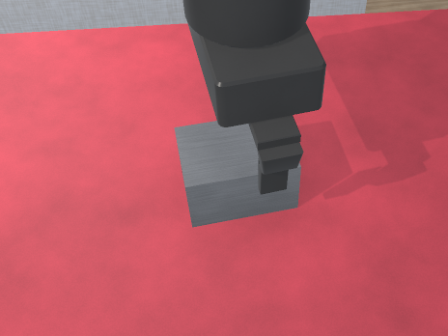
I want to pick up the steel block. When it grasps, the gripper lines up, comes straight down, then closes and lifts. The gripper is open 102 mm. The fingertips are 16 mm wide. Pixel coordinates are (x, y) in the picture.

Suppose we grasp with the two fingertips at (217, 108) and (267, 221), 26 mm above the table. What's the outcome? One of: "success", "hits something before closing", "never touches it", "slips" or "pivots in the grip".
success
